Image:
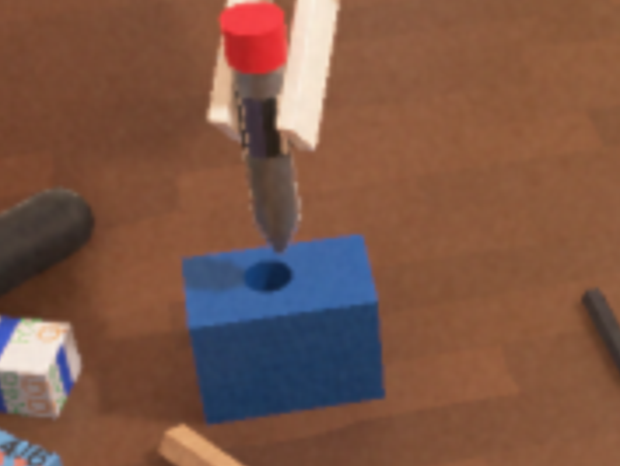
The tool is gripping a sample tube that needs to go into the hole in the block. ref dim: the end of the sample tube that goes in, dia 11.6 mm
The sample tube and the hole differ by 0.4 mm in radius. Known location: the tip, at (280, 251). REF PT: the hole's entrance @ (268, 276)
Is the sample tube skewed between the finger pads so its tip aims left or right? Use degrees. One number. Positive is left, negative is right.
0
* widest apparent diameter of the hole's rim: 50 px
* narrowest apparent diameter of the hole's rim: 32 px
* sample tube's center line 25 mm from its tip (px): (270, 171)
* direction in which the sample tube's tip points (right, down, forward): [-0.03, 0.73, 0.68]
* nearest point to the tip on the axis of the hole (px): (263, 243)
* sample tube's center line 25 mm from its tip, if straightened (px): (270, 171)
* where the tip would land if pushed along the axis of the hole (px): (284, 284)
